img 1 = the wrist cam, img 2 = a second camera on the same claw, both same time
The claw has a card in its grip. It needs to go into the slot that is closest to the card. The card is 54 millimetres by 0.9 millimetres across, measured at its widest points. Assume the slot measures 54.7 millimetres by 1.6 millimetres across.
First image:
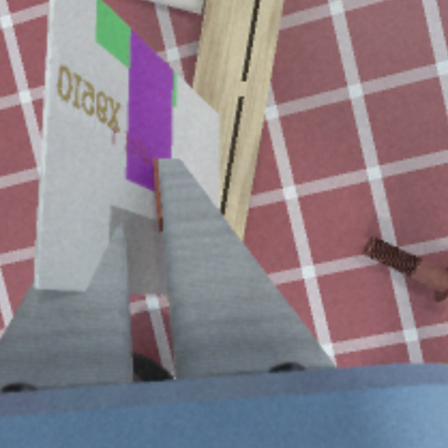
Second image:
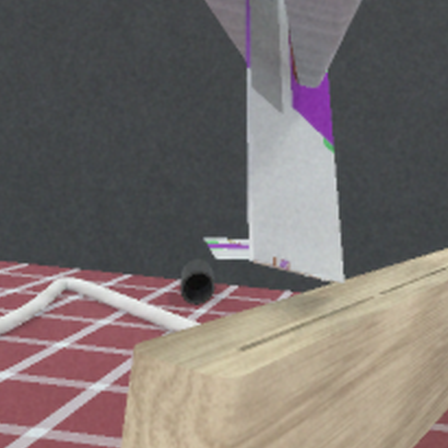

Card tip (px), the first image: [218, 204]
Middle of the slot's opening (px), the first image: [226, 185]
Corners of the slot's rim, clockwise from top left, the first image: [238, 98], [243, 99], [215, 269], [210, 268]
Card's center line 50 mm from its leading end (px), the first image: [144, 166]
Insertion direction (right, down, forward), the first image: [0.17, -0.08, 0.98]
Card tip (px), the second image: [306, 275]
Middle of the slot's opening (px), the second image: [319, 318]
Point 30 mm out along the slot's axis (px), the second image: [332, 178]
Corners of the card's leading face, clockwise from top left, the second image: [252, 262], [257, 261], [342, 283], [339, 284]
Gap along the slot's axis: 9.7 mm
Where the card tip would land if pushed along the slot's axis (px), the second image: [301, 322]
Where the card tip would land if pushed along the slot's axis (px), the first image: [220, 202]
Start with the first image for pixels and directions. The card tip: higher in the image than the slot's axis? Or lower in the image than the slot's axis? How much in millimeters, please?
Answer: Lower, 5.4 mm
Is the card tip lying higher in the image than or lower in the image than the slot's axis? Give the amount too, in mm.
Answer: Lower, 5.4 mm
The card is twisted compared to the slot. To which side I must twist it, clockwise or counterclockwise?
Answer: Clockwise
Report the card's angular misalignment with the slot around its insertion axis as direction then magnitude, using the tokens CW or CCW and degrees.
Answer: CCW 12
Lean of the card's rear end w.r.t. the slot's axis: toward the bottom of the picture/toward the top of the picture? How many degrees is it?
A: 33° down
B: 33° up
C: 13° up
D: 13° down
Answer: C
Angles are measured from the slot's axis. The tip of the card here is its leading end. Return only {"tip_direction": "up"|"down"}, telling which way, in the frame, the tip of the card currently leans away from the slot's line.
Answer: {"tip_direction": "down"}
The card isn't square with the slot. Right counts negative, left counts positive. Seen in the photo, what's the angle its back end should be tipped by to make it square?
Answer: -15°
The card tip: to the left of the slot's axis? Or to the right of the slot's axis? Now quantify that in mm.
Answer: Left, 1.9 mm
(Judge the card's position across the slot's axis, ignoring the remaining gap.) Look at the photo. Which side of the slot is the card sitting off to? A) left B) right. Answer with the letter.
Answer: A
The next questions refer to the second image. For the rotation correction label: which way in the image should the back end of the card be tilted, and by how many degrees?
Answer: Right, 9°
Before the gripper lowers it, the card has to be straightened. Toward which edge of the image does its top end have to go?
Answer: Right
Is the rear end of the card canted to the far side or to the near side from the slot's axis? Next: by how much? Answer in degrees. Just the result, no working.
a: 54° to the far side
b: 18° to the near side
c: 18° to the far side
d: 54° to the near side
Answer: c
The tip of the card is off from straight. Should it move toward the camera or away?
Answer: away
